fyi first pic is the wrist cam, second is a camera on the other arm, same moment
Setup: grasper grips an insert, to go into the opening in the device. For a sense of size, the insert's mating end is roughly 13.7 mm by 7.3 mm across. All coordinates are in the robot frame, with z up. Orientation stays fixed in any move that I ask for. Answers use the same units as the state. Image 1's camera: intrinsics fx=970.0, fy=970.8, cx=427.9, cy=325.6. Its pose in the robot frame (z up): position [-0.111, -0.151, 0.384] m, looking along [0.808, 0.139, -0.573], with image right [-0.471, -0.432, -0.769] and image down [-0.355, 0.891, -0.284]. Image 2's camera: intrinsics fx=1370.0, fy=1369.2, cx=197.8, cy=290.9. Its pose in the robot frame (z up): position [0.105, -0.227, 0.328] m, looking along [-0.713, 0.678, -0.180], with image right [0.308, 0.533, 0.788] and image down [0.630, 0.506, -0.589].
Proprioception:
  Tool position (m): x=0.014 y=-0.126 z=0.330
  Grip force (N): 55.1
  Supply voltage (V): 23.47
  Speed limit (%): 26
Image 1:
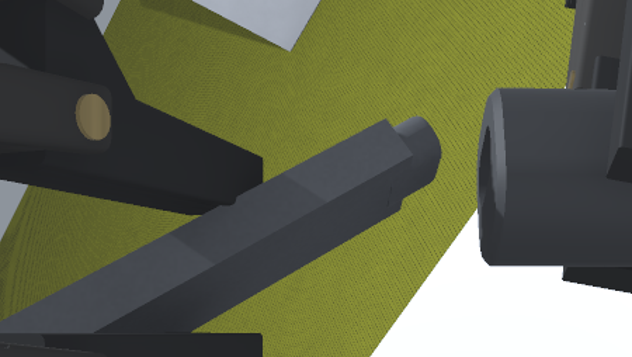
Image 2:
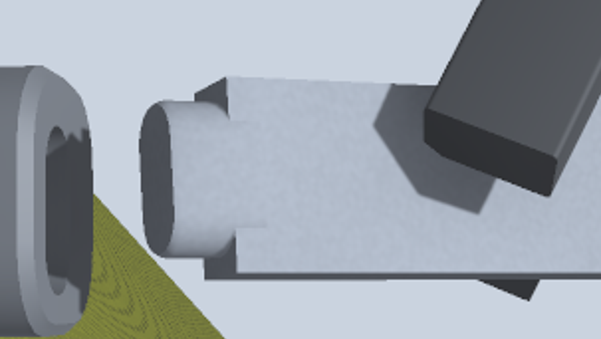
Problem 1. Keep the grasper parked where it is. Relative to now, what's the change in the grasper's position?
x=0.000 y=0.000 z=0.000
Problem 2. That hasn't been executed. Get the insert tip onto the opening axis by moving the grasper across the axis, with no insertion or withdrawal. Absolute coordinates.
x=0.015 y=-0.124 z=0.328
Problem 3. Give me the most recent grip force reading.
55.1 N
